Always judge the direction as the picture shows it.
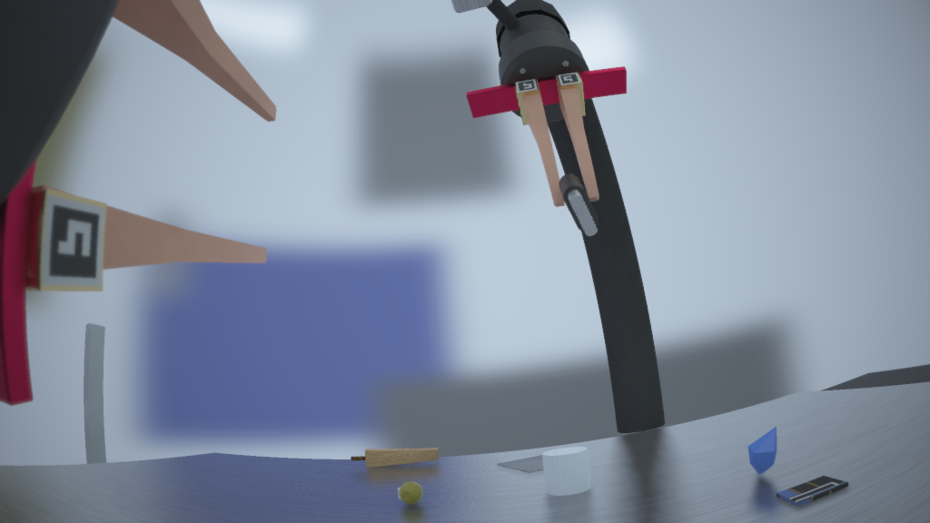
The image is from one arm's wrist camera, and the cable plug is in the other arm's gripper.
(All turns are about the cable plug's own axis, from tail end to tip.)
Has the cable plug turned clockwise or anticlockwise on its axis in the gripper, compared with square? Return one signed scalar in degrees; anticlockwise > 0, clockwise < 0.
18
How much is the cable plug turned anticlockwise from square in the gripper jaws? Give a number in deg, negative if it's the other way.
18
